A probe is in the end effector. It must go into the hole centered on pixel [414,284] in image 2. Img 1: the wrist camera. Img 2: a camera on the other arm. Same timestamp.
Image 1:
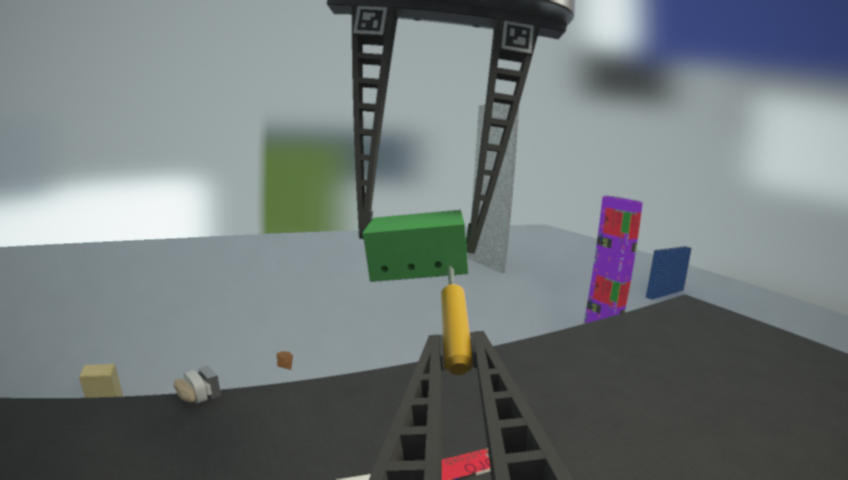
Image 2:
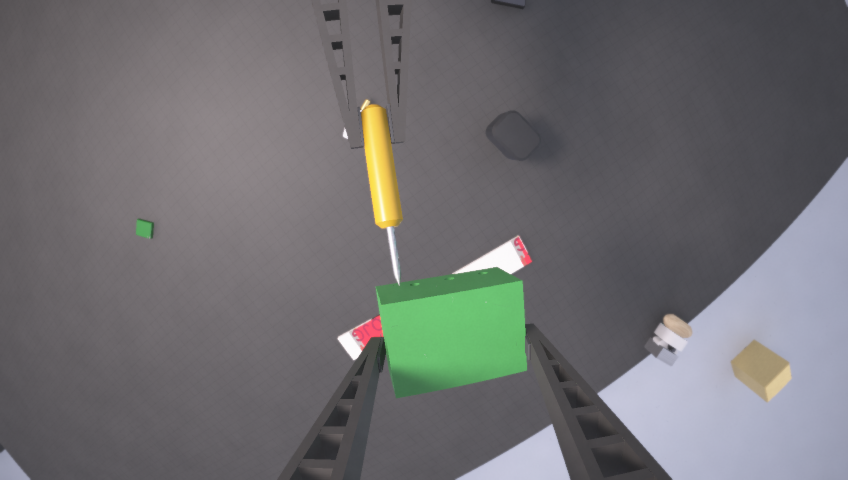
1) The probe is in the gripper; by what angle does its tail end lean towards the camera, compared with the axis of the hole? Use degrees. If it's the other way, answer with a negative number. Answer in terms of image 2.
-12
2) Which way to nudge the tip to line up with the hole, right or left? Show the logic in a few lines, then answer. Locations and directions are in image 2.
Tip at [399, 285], hole at [414, 284]
Gap along the axis ≈ 0.2 mm
Pushed straight in, it lands at [399, 286]
Its miss has a component of 15.4 px left
Scale that way ≈ 2.81 px/mm
Offset = 15.4 / 2.81 = 5.5 mm
Answer: right
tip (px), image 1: [450, 265]
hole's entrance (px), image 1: [438, 264]
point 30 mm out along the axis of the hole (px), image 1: [438, 288]
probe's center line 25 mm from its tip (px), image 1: [452, 296]
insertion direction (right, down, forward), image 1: [0.03, -0.27, 0.96]
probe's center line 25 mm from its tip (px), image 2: [388, 216]
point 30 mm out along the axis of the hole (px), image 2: [404, 200]
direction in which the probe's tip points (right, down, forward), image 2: [0.16, 0.99, -0.06]
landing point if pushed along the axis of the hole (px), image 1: [450, 265]
